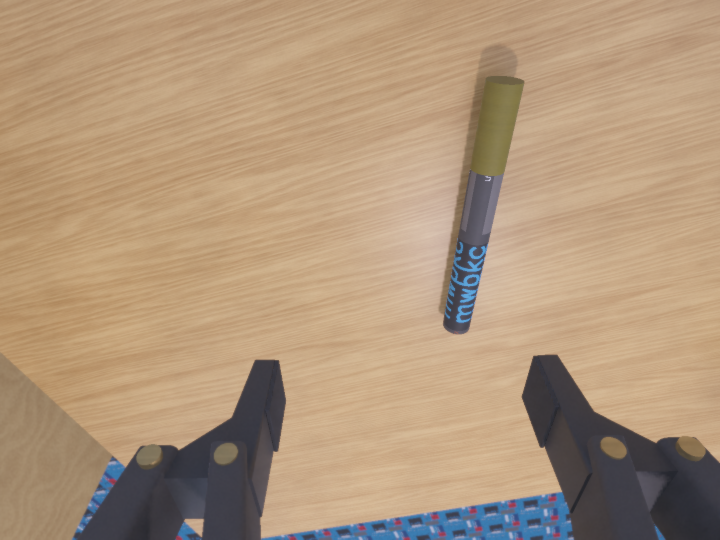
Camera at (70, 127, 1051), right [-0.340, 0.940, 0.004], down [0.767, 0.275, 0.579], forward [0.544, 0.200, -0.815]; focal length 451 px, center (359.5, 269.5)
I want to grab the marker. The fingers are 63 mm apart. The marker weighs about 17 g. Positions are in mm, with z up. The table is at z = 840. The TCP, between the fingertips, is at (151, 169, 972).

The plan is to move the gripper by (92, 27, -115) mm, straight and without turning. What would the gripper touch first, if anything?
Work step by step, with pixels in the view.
Path of the gripper's tip: (404, 378) to (369, 337)
Height above the table: 132 mm to 17 mm
Nothing is in the way.
Answer: Nothing

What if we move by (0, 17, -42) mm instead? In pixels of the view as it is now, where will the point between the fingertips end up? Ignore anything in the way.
(440, 294)

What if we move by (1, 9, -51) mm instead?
(415, 274)

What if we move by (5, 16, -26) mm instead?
(438, 335)

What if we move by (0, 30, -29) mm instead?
(481, 330)

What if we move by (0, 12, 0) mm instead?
(447, 389)

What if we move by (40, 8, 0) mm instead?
(377, 467)

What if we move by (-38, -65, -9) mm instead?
(178, 151)

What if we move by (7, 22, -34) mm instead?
(447, 327)
